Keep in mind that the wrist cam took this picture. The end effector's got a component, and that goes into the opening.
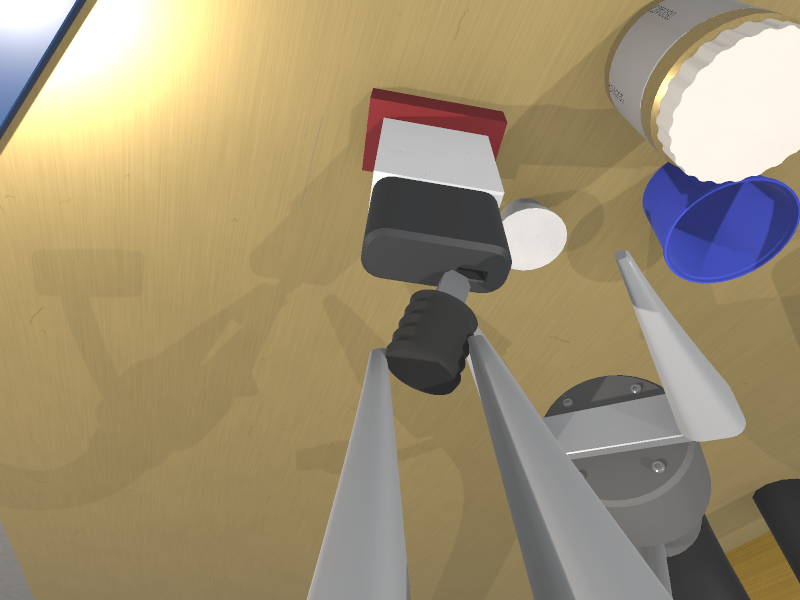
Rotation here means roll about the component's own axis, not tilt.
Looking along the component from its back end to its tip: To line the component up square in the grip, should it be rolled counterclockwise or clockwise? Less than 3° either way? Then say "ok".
counterclockwise
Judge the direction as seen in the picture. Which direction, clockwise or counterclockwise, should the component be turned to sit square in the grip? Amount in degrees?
28.3° counterclockwise
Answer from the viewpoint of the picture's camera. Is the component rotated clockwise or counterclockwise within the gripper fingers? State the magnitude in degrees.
28.3° clockwise
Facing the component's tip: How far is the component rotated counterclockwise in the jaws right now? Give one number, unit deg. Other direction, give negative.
28.3
